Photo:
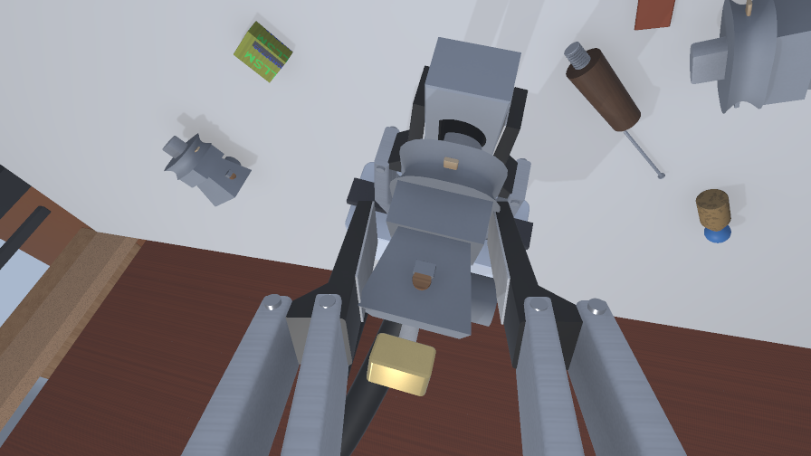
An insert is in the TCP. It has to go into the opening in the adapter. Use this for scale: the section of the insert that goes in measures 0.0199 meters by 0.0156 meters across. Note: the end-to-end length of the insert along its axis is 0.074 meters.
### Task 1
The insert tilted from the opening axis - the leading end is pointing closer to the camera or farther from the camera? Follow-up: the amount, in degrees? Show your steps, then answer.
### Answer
If it were straight, the insert would be seen about 62° from end-on
It's seen about 62° from end-on
Its tail end leans 62 - 62 = 0°
Answer: 0 deg
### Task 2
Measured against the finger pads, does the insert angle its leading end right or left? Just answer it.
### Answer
Right
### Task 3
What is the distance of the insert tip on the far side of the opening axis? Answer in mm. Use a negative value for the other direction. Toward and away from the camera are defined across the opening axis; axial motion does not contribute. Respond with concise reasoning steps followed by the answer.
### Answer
Leading end at (458, 145), opening at (456, 136)
Gap along the axis ≈ 2.6 mm
Pushed straight in, it lands at (460, 139)
Its miss has a component of 2.6 px farther from the camera
Scale that way ≈ 1.21 px/mm
Offset = 2.6 / 1.21 = 2.1 mm
Answer: 2.1
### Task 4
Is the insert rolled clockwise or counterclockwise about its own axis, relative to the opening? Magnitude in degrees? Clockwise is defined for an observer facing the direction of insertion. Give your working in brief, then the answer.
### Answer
Across its leading end, its midline runs from (440, 141) to (476, 148)
Matched to the opening, that would run from (440, 141) to (476, 148)
So it's rolled about 0°
Answer: 0 deg
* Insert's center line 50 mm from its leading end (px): (429, 261)
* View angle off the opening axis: 61 deg
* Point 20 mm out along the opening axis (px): (445, 180)
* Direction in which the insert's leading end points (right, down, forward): [0.25, -0.93, 0.26]
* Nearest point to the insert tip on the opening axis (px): (455, 141)
